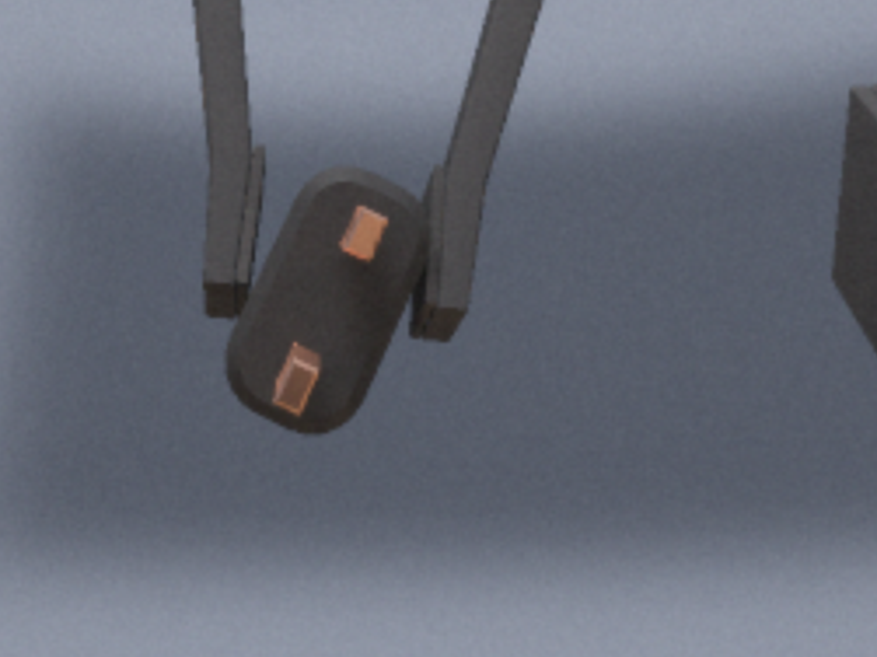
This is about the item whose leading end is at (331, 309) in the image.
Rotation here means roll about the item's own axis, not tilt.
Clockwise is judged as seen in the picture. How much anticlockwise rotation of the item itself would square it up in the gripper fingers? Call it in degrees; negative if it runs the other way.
19
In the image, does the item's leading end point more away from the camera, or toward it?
toward
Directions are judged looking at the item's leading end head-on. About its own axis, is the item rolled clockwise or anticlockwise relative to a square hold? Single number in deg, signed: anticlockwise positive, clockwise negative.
-19
